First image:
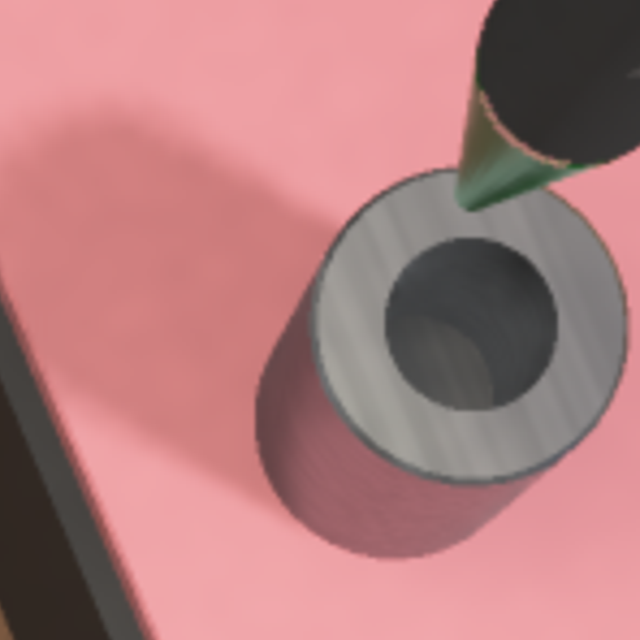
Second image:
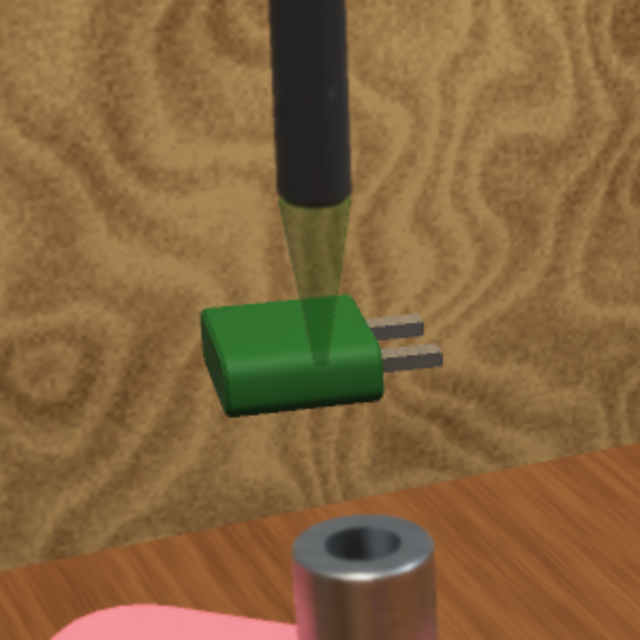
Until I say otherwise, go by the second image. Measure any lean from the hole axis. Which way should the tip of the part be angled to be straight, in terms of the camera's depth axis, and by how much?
Away from the camera, 2°
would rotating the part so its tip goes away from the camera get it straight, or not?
yes
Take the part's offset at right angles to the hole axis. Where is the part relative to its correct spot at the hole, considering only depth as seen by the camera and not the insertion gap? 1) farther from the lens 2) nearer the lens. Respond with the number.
2
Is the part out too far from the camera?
No
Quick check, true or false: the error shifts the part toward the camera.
True
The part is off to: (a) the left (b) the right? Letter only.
a
